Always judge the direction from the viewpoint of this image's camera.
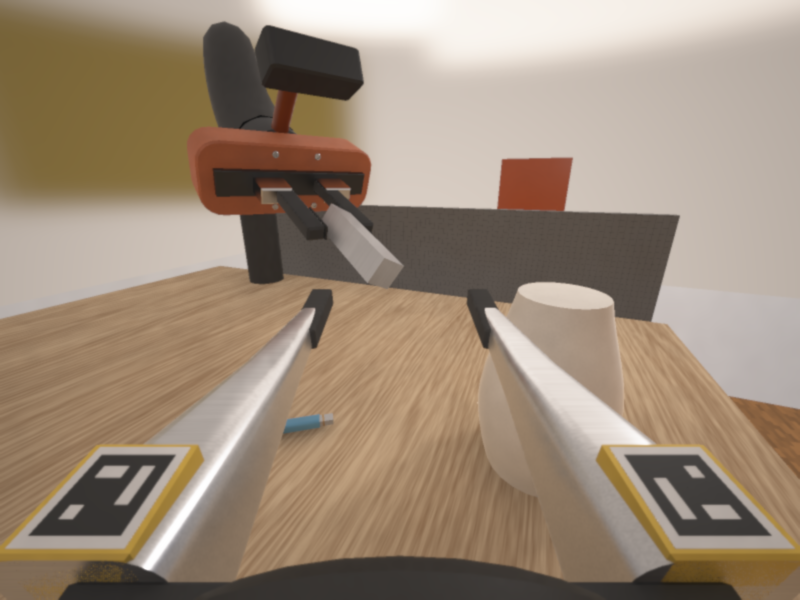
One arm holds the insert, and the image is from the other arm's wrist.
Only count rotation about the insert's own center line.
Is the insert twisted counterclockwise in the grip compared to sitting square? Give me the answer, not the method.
No

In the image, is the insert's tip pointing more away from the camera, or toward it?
Toward
